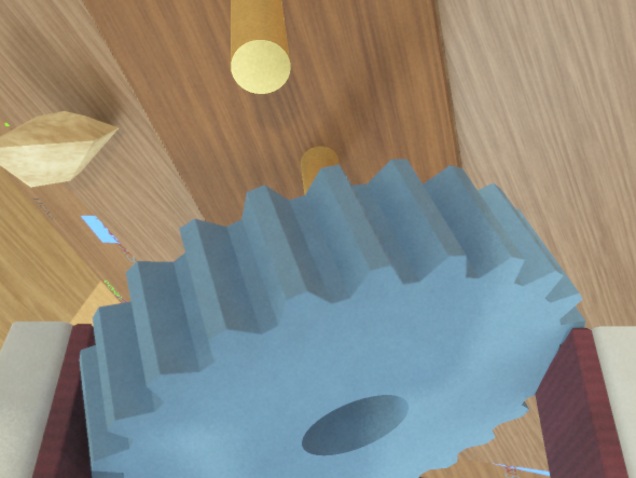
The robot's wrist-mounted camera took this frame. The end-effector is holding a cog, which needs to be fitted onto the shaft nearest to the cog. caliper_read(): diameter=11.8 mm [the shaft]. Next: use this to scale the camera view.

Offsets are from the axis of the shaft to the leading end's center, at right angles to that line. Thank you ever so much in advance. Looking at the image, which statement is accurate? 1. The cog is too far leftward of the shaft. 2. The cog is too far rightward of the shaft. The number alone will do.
2
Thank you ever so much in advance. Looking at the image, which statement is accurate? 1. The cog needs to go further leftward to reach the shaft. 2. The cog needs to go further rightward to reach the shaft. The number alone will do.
1
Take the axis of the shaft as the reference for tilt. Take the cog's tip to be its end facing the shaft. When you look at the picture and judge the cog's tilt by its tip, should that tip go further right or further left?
The tip should go further right.
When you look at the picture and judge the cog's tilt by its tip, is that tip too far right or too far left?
The tip is too far left.
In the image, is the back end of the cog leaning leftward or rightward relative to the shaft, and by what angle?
Rightward, 12°
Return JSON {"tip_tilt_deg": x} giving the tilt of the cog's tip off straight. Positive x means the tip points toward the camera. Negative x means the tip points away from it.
{"tip_tilt_deg": 5}
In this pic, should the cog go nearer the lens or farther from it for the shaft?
Farther
